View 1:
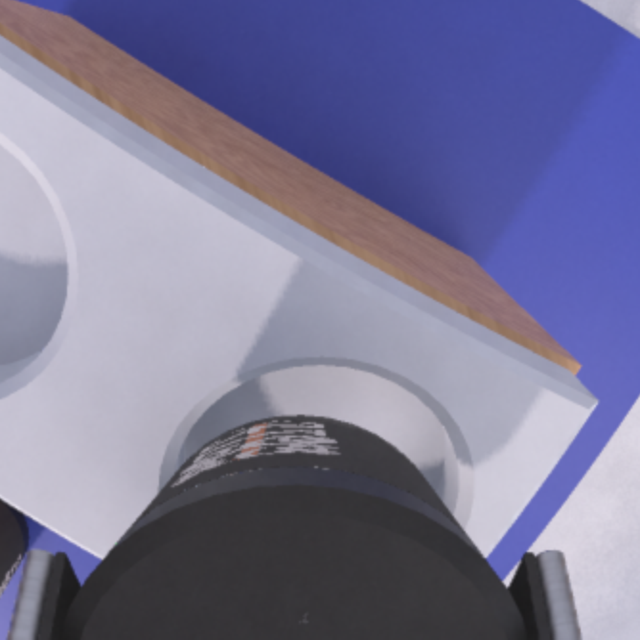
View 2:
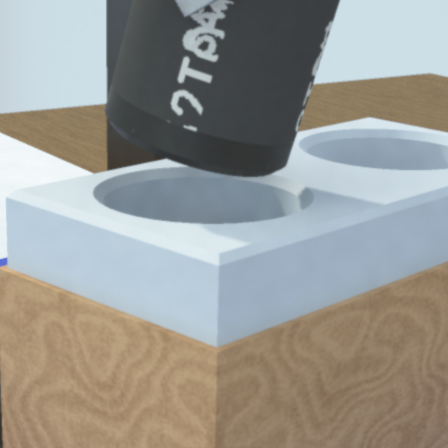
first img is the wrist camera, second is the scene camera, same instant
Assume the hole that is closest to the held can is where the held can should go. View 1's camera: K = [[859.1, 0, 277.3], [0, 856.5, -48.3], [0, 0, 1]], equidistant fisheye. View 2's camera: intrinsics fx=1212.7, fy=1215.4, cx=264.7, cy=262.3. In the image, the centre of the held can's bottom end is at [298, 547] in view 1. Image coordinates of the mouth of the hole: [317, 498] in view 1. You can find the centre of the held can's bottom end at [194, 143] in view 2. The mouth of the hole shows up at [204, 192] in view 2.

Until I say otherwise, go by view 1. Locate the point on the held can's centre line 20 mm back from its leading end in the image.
[296, 590]

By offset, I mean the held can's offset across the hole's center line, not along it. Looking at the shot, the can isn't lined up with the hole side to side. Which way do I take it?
Right

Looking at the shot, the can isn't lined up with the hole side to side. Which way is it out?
Left

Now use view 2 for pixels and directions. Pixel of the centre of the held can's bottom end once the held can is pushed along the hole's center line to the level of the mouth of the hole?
[193, 188]

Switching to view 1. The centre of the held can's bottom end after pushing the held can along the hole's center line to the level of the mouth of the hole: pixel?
[298, 515]

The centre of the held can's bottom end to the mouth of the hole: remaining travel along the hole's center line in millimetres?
9.9 mm

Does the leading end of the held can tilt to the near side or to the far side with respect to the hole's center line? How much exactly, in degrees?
15 degrees to the far side

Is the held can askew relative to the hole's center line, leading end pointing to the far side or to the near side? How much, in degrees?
15 degrees to the far side

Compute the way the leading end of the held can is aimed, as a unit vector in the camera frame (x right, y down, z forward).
[0.03, 0.40, 0.91]

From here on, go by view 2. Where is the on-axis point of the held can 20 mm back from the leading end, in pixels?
[220, 53]

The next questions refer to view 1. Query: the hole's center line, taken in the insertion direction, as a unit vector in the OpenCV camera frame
[0.02, 0.15, 0.99]

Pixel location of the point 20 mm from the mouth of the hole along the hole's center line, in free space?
[320, 566]

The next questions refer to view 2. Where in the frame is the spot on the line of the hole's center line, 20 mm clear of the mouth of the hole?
[205, 99]

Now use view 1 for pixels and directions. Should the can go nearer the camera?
Yes

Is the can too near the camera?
No

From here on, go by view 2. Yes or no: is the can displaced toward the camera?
No

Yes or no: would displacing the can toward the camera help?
Yes
